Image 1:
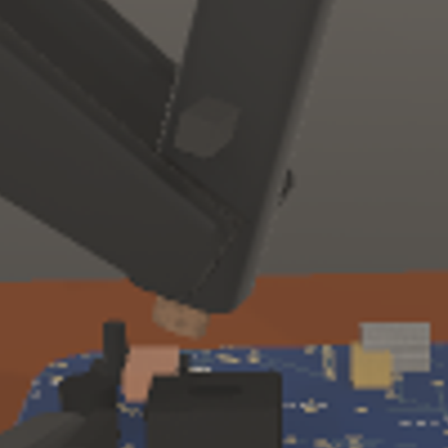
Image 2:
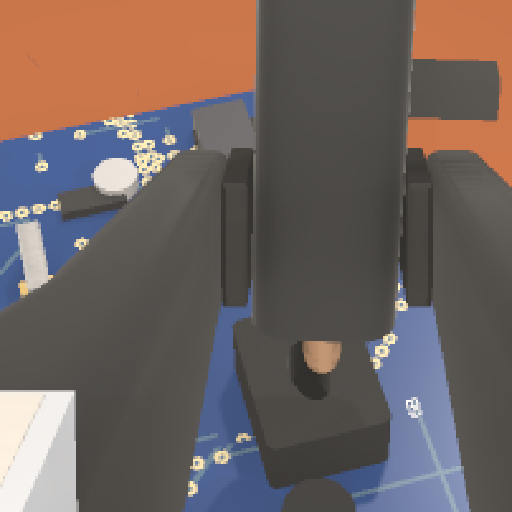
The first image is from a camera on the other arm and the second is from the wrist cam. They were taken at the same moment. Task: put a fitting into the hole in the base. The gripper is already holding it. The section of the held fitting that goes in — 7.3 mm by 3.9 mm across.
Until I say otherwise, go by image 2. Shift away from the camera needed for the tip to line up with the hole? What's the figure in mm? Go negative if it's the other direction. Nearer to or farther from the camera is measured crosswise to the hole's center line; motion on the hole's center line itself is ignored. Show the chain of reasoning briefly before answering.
Image 2: tip at [321, 352], hole at [309, 369]
Image 1: tip at [178, 327], hole at [214, 390]
Let g be the gap along the axis, d the offset away from image 2's camera, and s the offset to the right in image 2
s ≈ 1.3 mm
In image 2 it looks 1.7 mm out along the axis: 0.57 g + 0.82 d - 0.01 s = 1.7
In image 1 it looks 8.4 mm out along the axis: 0.93 g - 0.12 d - 0.34 s = 8.4
Solving: g = 9.0 mm, d = -4.1 mm
Final answer: 4.1
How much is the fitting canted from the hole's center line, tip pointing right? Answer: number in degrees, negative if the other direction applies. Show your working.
Tip at [321, 352]
30 mm back along its center line: [331, 96]
If it were straight, that would be at [322, 157]
The difference has a component of 10.0 px right
At about 10.63 px/mm, that's 10.0 / 10.63 = 0.9 mm
Its top leans asin(0.9 / 30) = 2° that way, so its tip points left
Final answer: -2
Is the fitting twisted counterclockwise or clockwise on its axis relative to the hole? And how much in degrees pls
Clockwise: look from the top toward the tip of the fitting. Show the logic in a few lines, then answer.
Across its tip, its midline runs from [303, 352] to [340, 353]
Matched to the hole, that would run from [304, 355] to [339, 349]
So it's rolled about 16° clockwise
Final answer: Clockwise, 16 degrees
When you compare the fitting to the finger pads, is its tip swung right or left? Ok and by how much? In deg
Left, 2 degrees
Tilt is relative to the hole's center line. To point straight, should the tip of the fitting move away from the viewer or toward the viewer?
away
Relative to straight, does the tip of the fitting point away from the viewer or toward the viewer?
toward
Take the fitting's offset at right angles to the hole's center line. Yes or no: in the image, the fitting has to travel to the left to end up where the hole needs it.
Yes
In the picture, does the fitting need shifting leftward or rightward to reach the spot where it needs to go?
It needs shifting leftward.
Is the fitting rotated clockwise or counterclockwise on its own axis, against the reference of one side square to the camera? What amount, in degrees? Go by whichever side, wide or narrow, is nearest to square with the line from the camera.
Counterclockwise, 1 degree
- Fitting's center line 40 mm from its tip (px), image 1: [257, 37]
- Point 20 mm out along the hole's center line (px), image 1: [208, 243]
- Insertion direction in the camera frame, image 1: [0.01, 0.96, 0.29]
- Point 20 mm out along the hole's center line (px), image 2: [309, 253]
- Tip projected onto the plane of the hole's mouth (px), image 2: [321, 401]
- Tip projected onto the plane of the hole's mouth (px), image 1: [181, 391]
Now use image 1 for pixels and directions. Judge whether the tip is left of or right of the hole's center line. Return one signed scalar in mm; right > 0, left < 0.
-4.3
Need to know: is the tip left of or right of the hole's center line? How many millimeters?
Left, 4.3 mm
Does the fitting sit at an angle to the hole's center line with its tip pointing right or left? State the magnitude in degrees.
Left, 16 degrees
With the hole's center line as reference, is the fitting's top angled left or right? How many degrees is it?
Right, 16 degrees
